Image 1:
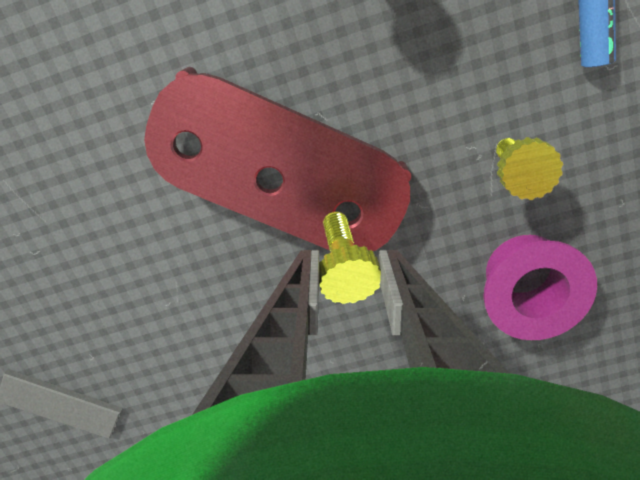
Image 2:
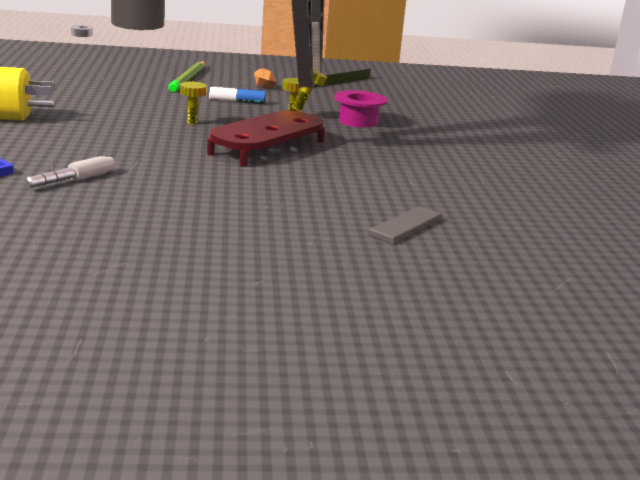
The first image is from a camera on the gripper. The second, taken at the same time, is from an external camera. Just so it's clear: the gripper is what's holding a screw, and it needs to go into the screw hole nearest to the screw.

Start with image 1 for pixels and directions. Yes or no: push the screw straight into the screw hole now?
No. Tilt the screw's tail end 8.3 degrees left and 20.0 degrees towards the camera, pivoting on its tip. Shift the screw 4.7 mm right and 1.8 mm away from the camera. Then push it straight in.
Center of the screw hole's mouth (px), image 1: [348, 214]
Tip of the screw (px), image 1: [334, 220]
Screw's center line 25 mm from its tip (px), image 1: [349, 274]
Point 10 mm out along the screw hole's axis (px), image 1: [349, 225]
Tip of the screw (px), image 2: [297, 109]
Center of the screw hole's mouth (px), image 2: [299, 120]
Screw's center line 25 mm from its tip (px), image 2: [312, 76]
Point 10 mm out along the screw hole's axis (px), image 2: [300, 106]
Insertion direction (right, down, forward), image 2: [-0.08, 0.91, 0.40]
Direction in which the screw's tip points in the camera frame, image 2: [-0.43, 0.86, 0.28]
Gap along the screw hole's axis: 9.1 mm
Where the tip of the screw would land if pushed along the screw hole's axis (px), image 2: [296, 121]
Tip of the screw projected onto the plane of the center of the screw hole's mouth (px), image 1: [334, 210]

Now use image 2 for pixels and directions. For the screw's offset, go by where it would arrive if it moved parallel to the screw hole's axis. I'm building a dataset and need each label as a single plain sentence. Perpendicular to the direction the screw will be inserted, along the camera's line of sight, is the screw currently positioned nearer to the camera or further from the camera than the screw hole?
It is positioned nearer to the camera.

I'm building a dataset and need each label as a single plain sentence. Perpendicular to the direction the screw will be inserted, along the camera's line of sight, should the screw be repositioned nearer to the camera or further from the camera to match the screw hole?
It should be repositioned further from the camera.

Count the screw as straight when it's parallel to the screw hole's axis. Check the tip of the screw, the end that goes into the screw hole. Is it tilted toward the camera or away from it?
Toward the camera

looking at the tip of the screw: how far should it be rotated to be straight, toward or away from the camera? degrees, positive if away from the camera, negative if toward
+5.2°

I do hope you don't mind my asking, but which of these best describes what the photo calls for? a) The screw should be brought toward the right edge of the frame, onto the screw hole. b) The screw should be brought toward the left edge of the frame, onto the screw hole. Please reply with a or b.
a
